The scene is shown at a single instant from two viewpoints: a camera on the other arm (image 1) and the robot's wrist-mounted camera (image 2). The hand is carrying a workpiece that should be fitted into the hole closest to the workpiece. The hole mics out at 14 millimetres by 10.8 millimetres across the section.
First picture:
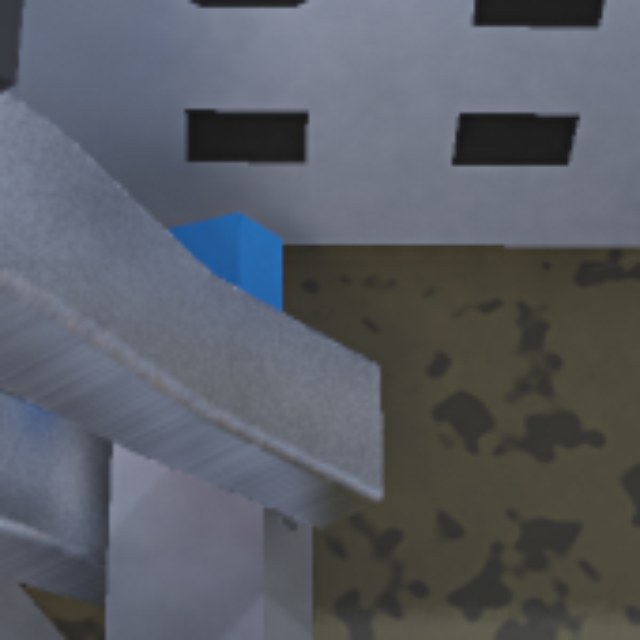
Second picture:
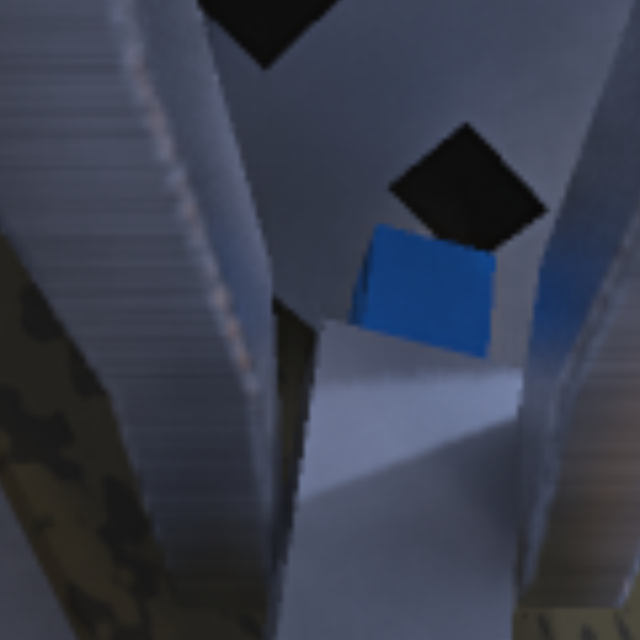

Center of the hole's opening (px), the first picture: (246, 137)
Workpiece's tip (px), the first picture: (216, 235)
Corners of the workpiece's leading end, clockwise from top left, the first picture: (152, 233), (239, 211), (279, 237), (195, 257)
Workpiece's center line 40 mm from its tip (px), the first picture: (209, 582)
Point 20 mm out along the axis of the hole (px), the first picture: (244, 286)
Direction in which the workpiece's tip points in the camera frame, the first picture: [-0.02, -0.90, 0.44]
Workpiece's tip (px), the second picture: (423, 270)
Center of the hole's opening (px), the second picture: (468, 199)
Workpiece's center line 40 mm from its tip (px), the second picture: (387, 610)
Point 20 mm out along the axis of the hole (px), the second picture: (479, 330)
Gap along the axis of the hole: 11 mm
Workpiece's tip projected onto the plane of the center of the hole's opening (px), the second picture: (419, 202)
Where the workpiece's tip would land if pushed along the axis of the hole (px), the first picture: (218, 155)
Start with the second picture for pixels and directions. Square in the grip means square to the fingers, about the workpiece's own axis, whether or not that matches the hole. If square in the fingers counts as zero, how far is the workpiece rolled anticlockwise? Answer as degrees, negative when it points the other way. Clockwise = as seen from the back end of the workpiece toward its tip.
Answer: -13.8
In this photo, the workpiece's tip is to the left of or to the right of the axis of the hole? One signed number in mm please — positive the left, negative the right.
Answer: 5
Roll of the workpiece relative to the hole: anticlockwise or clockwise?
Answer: Anticlockwise
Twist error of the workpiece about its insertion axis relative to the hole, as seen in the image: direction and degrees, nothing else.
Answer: counterclockwise 32.6°
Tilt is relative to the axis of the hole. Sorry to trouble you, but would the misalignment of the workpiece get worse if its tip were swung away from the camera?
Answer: No
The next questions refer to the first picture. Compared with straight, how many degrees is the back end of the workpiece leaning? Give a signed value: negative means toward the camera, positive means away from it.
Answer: +8.5°
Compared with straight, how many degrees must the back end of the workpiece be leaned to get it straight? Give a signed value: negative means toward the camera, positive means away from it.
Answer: -8.5°
